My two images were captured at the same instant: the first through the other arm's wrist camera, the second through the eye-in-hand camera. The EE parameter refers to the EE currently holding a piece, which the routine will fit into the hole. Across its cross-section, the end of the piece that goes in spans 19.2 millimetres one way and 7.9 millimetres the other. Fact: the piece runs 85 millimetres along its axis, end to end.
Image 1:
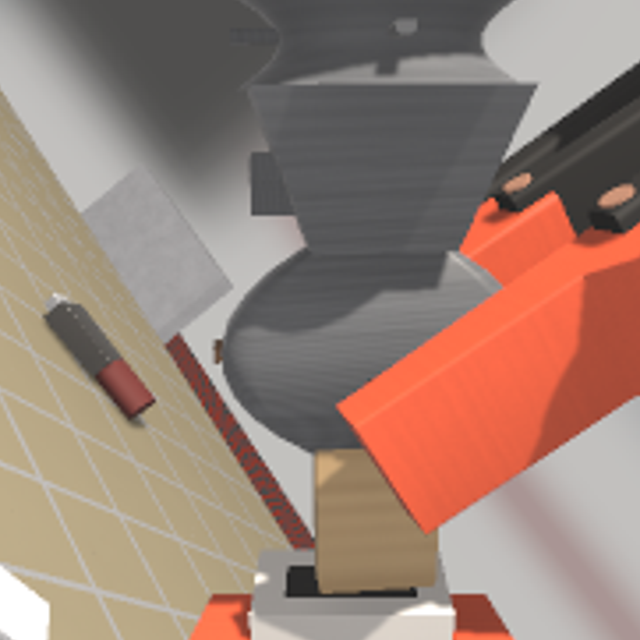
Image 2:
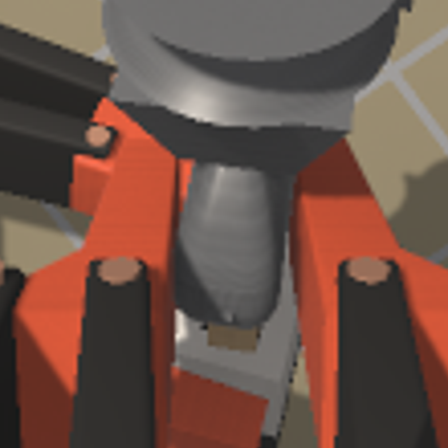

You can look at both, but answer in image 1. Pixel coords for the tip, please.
[374, 578]
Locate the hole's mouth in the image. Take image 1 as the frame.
[350, 580]
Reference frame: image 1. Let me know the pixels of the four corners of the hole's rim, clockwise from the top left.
[287, 565], [412, 565], [417, 596], [284, 596]
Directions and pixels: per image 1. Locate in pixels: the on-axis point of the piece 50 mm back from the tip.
[377, 274]
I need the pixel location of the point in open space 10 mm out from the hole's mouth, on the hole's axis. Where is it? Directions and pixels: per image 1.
[351, 527]
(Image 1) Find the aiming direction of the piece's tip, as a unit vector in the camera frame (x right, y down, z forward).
[0.01, 0.92, 0.40]
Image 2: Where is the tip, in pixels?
[239, 299]
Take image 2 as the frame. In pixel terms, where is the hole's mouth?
[244, 280]
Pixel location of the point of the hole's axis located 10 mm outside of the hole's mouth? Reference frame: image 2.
[244, 252]
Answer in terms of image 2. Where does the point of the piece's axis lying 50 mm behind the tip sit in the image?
[245, 125]
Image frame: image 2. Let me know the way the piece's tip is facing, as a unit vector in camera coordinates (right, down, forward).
[0.01, 0.70, 0.71]
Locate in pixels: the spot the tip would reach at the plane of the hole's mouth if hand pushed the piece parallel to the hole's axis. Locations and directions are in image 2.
[239, 300]
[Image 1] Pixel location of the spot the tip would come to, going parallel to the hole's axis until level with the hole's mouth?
[374, 579]
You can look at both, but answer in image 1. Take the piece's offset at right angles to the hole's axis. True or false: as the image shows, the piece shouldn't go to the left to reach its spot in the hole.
False
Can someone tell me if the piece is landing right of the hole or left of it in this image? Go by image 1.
It's landing right of it.
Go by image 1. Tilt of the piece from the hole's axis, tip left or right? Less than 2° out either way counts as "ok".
ok
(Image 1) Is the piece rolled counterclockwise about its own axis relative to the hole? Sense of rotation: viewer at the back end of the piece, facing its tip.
yes
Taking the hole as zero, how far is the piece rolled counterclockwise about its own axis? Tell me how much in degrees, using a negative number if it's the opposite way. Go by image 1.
6
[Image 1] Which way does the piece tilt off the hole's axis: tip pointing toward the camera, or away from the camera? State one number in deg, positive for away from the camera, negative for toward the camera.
-1
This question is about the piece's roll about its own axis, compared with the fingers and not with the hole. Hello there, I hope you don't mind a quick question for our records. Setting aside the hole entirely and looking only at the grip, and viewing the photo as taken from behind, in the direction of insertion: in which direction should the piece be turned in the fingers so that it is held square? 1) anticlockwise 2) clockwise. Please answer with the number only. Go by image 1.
1
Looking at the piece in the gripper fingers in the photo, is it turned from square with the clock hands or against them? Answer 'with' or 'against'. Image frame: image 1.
with
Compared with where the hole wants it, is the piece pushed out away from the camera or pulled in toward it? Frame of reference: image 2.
Pulled in
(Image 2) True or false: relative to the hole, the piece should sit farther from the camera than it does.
True
